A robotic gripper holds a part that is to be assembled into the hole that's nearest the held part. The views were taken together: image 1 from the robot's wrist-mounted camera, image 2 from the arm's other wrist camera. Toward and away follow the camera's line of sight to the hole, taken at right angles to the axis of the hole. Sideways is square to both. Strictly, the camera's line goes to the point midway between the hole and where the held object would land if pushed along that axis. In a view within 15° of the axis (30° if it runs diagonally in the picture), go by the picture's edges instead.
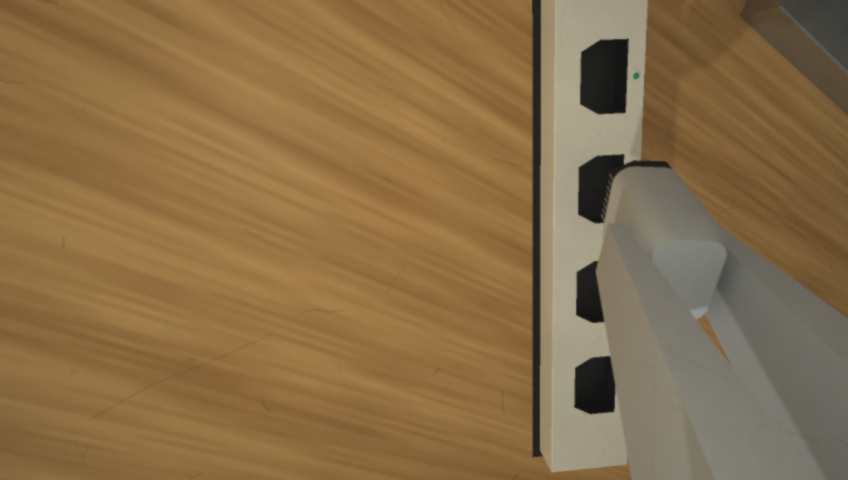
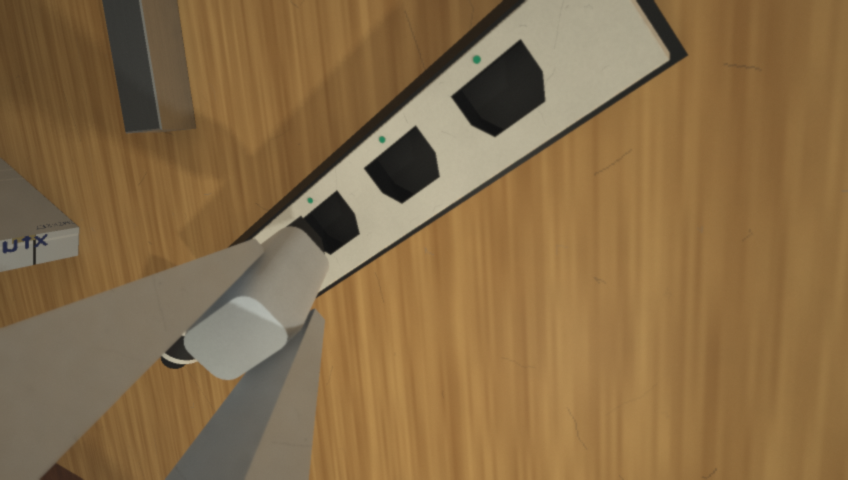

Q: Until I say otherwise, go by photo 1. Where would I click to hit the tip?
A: (630, 195)
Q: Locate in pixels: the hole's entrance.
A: (600, 189)
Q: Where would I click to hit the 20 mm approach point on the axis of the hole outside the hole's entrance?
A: (629, 198)
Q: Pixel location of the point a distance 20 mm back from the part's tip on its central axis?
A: (650, 229)
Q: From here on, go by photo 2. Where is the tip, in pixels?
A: (290, 254)
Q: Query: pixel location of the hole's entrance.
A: (330, 226)
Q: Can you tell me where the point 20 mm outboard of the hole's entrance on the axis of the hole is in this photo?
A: (293, 252)
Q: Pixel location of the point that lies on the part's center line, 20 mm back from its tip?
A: (269, 287)
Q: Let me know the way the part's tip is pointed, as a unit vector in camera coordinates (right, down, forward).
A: [0.04, -0.40, 0.92]
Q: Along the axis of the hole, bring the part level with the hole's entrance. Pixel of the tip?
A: (328, 227)
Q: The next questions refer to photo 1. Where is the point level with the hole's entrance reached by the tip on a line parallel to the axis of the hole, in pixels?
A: (601, 187)
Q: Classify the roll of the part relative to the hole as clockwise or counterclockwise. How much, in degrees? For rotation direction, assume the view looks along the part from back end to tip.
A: 3° clockwise
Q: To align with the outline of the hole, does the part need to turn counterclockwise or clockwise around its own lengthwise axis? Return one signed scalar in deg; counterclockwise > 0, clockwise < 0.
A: 3
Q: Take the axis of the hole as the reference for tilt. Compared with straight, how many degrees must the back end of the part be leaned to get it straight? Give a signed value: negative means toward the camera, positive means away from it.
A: +5°
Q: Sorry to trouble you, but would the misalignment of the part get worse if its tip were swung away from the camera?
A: Yes
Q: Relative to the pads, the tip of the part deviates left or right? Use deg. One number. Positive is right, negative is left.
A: 5
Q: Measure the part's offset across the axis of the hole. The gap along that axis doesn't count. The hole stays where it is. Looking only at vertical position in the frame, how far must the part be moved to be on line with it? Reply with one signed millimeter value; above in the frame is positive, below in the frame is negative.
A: -1 mm
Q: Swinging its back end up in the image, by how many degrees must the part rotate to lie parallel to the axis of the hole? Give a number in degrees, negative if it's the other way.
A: 21
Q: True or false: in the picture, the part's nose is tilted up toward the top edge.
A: True
